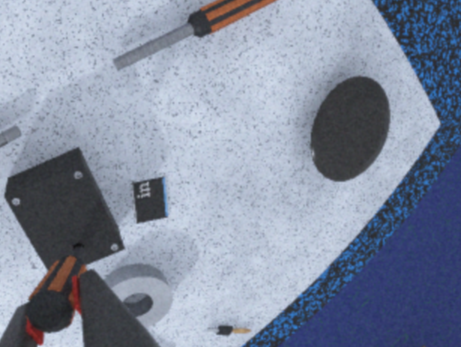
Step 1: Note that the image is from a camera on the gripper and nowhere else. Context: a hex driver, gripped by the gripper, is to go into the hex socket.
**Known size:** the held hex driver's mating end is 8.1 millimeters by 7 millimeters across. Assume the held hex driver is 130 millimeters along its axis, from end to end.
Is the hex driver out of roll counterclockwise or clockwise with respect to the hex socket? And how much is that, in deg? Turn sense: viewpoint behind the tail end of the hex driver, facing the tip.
Unclear from this view: somewhere between 40° clockwise and 5° clockwise. I'd look again from closer, or from another side.
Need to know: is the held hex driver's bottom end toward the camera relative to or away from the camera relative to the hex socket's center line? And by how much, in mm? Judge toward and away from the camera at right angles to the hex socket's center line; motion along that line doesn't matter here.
1.6 mm away
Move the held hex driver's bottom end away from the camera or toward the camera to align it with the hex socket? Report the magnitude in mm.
1.6 mm toward
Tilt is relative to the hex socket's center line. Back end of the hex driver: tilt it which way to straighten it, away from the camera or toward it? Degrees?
Away from the camera, 24°
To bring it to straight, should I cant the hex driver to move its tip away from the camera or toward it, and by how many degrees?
Tip toward the camera, 24°
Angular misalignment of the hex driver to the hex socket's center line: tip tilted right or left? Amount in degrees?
6° right
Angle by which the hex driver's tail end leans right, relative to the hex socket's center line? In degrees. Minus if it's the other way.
-6
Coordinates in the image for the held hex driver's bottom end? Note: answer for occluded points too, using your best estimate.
(80,251)
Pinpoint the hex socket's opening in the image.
(78,247)
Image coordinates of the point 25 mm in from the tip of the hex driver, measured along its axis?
(76,258)
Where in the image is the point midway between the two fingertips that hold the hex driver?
(58,294)
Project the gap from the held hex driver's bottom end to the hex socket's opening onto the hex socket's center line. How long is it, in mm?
2.0 mm
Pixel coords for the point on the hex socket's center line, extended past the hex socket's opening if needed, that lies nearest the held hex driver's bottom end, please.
(78,249)
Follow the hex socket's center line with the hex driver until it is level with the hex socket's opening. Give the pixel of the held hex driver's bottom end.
(79,249)
